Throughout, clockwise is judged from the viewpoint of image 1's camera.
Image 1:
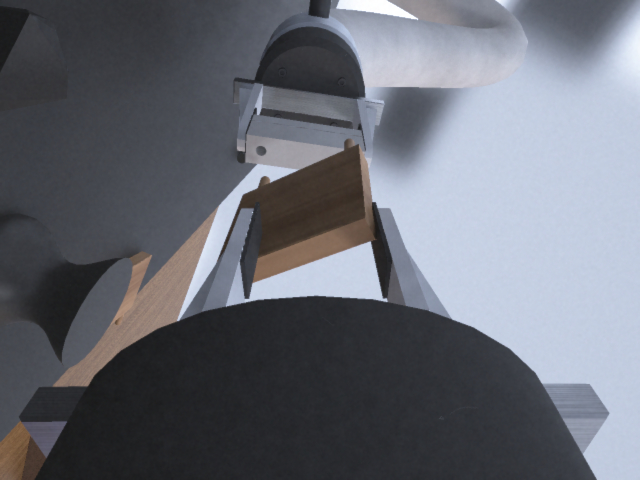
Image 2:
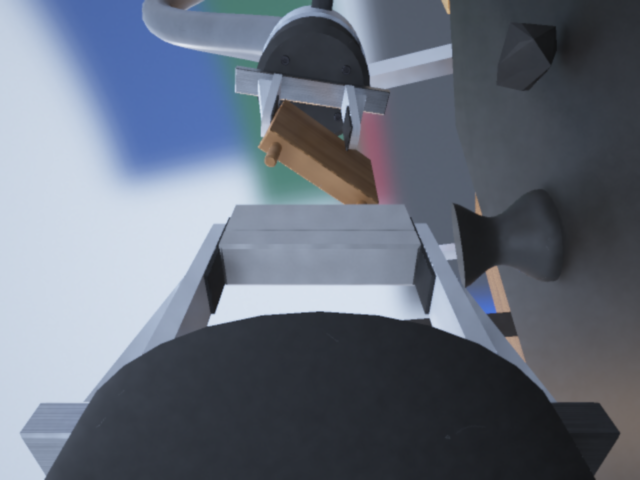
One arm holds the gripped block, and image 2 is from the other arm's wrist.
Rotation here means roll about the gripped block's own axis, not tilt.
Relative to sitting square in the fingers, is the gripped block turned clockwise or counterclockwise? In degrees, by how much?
27 degrees counterclockwise
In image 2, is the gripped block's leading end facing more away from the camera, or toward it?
toward
